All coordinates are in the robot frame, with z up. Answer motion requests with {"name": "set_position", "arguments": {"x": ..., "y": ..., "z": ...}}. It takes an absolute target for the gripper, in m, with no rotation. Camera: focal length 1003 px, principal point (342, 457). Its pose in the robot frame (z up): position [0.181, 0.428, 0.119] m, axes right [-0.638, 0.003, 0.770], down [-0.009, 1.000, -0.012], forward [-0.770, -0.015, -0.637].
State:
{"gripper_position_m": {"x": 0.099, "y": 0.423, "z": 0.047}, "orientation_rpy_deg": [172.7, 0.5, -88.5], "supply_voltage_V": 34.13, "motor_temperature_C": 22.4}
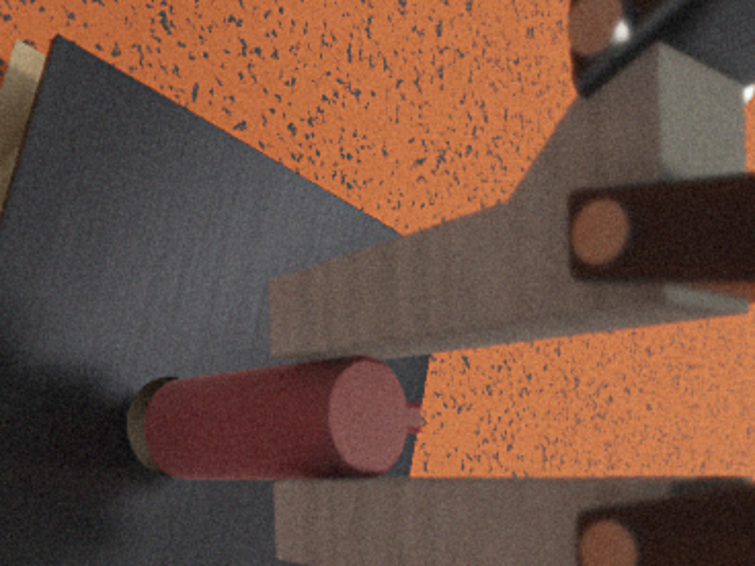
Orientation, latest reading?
[172.7, 0.5, -88.5]
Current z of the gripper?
0.047
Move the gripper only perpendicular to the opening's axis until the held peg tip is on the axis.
{"name": "set_position", "arguments": {"x": 0.098, "y": 0.422, "z": 0.047}}
